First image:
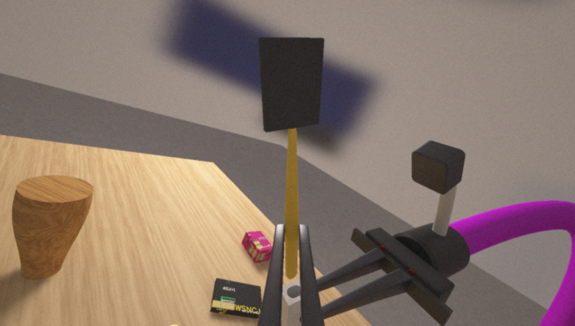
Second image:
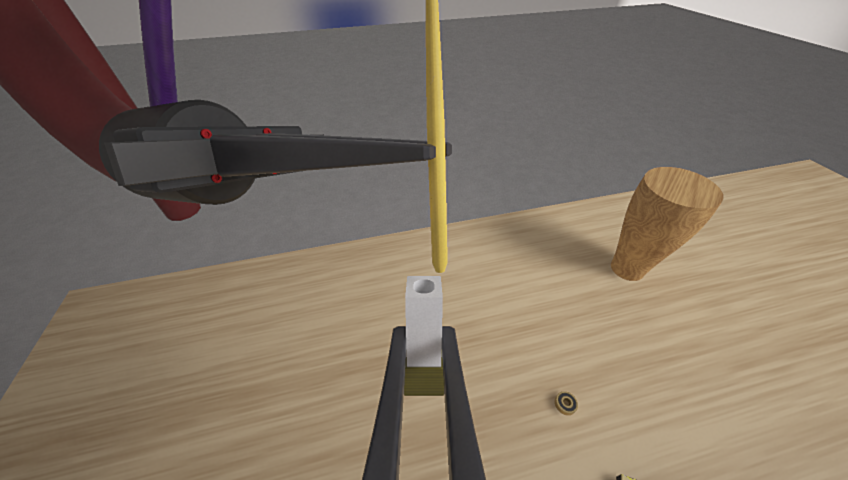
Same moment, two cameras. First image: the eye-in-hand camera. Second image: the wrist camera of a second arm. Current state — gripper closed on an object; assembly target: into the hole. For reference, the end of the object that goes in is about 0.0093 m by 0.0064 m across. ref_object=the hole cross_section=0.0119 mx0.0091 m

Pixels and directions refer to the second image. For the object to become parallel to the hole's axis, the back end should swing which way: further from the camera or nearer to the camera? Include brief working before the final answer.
If it were straight, the object would be seen about 62° from end-on
It's seen about 66° from end-on
Its back end leans 66 - 62 = 4° further from the camera, so its leading end points nearer to the camera
Answer: Nearer

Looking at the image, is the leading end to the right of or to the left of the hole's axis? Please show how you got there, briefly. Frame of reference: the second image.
Leading end at (440, 270), hole at (424, 286)
Gap along the axis ≈ 7.9 mm
Pushed straight in, it lands at (439, 286)
Its miss has a component of 15.7 px to the right
Scale that way ≈ 2.33 px/mm
Offset = 15.7 / 2.33 = 6.7 mm
Answer: Right

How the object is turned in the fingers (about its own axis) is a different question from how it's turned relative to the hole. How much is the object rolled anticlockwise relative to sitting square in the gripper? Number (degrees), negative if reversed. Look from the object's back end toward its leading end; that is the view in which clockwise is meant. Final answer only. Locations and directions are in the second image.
26

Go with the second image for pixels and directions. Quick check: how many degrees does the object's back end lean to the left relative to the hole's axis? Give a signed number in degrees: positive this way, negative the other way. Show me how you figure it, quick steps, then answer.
Leading end at (440, 270)
50 mm back along its center line: (436, 146)
If it were straight, that would be at (442, 147)
The difference has a component of 6.2 px to the left
At about 2.72 px/mm, that's 6.2 / 2.72 = 2.3 mm
Its back end leans asin(2.3 / 50) = 3° that way, so its leading end points to the right
Answer: 3

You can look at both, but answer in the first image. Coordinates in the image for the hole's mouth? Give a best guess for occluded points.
(294, 291)

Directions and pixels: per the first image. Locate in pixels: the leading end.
(291, 276)

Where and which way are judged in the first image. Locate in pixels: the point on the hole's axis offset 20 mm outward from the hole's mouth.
(296, 272)

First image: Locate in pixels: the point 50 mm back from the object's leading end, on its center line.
(291, 227)

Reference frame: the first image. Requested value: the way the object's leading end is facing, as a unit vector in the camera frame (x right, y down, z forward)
[0.00, 0.88, 0.47]

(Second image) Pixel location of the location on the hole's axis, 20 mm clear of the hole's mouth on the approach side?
(424, 243)

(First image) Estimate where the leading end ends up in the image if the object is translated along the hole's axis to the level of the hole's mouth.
(290, 283)

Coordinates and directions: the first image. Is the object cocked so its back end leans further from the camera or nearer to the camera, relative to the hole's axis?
Nearer
